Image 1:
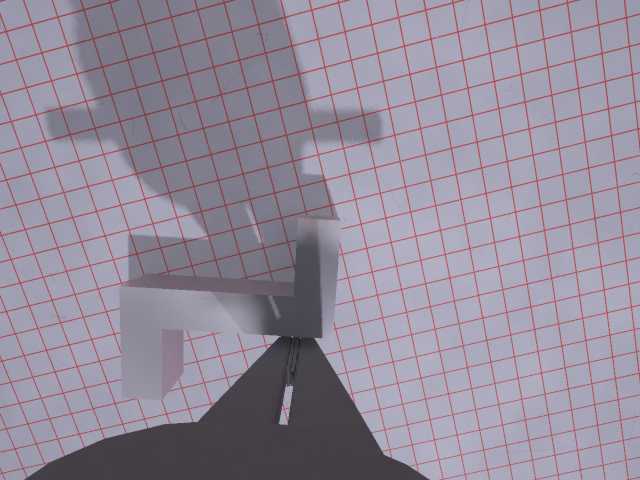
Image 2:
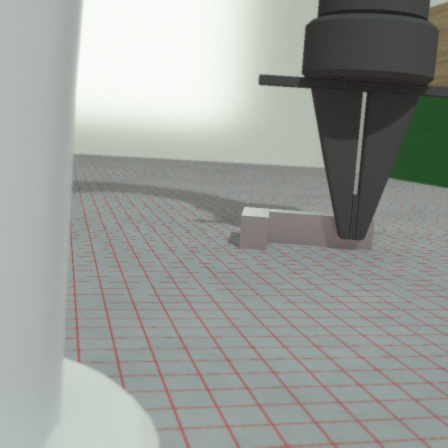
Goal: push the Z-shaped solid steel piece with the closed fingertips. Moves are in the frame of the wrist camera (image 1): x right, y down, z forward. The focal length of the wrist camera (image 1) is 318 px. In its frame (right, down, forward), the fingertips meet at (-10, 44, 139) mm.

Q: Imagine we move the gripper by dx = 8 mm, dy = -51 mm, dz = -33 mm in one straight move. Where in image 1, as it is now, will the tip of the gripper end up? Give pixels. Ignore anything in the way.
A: (313, 218)

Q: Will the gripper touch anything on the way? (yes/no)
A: yes

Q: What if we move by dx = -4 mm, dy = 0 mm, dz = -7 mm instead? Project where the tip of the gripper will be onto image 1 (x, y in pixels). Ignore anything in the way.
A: (285, 346)

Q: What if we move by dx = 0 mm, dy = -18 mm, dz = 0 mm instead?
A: (296, 299)
